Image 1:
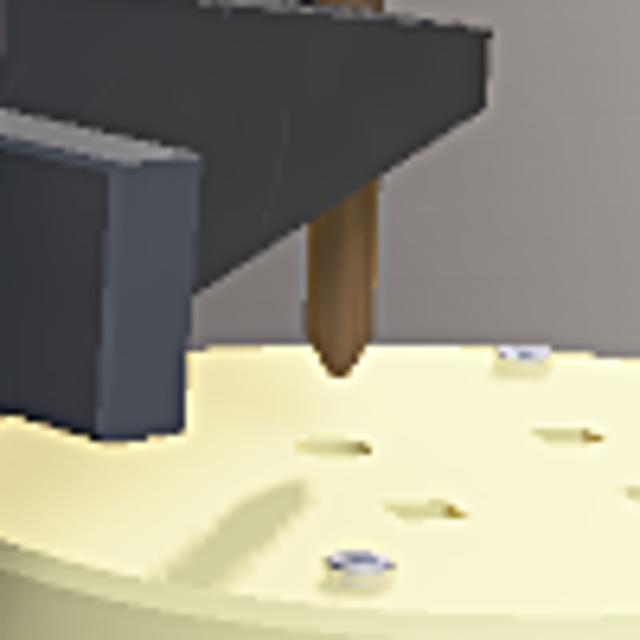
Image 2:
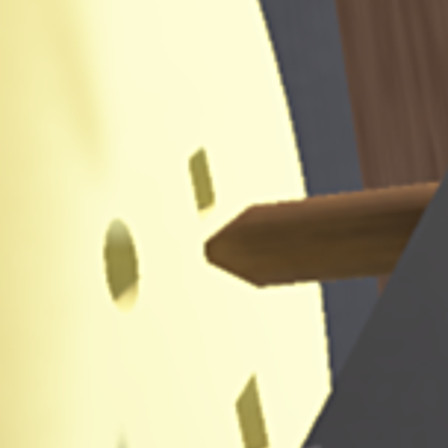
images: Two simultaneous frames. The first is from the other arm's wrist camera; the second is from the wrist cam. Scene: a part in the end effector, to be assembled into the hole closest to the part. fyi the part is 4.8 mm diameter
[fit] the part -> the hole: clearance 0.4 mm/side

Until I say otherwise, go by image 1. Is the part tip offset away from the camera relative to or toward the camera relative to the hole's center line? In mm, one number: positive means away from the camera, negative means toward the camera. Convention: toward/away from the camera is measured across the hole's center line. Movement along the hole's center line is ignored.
0.1
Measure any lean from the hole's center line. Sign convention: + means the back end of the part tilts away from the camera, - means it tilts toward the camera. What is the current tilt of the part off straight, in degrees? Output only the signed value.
-2
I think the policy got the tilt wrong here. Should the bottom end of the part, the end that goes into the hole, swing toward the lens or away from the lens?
toward
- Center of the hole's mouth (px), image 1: [333, 447]
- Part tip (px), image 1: [338, 375]
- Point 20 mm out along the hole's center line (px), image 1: [345, 161]
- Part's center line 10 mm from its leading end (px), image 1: [342, 233]
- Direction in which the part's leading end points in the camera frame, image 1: [0.00, 0.95, 0.32]
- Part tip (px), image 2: [207, 251]
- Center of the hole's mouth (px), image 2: [121, 265]
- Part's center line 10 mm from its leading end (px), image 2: [377, 232]
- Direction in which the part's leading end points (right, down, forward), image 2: [-0.97, 0.14, 0.18]
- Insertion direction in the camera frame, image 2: [-0.97, 0.17, 0.16]
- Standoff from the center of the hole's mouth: 5.1 mm
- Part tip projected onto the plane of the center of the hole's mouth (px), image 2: [122, 264]
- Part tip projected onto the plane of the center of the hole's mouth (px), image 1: [335, 447]
